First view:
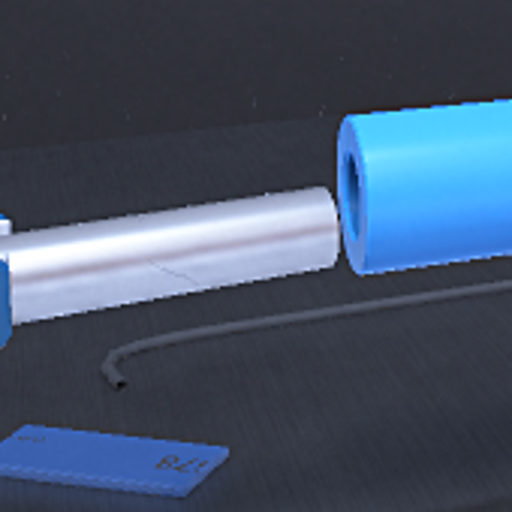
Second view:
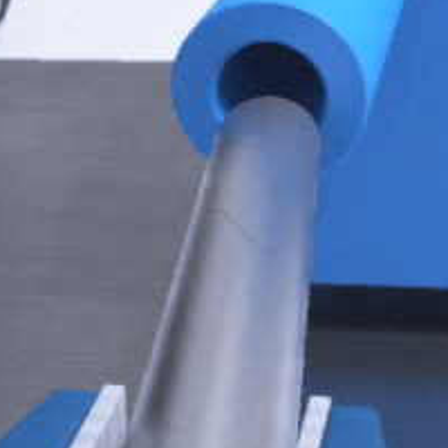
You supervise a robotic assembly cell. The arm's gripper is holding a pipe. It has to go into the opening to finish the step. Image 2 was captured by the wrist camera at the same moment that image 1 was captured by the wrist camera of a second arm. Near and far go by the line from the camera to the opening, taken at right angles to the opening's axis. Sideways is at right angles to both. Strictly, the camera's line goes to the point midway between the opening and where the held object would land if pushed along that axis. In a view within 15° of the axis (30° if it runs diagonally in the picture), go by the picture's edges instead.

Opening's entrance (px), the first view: [351, 195]
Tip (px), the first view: [325, 226]
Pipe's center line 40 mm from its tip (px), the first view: [61, 270]
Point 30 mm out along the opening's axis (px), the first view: [155, 218]
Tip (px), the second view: [267, 144]
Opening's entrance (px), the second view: [268, 95]
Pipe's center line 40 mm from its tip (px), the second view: [221, 393]
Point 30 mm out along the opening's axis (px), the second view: [188, 242]
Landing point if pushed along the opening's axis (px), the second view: [276, 127]
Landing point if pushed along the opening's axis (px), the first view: [352, 222]
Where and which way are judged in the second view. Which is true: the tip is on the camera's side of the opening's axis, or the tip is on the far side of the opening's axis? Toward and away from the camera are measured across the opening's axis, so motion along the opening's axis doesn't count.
Far side
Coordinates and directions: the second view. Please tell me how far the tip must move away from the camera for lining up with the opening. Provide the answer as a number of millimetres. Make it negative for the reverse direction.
-3
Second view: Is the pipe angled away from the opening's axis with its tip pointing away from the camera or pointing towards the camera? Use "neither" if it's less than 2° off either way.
Away
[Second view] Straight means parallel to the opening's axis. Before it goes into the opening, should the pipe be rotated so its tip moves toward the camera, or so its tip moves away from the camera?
It should be rotated so its tip moves toward the camera.
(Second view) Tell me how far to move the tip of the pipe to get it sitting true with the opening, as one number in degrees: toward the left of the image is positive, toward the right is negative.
-7.8°
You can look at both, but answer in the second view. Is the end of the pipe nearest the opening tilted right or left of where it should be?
left
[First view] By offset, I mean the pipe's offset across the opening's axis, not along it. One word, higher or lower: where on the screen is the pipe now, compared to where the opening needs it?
lower
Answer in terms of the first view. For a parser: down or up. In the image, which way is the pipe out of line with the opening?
down
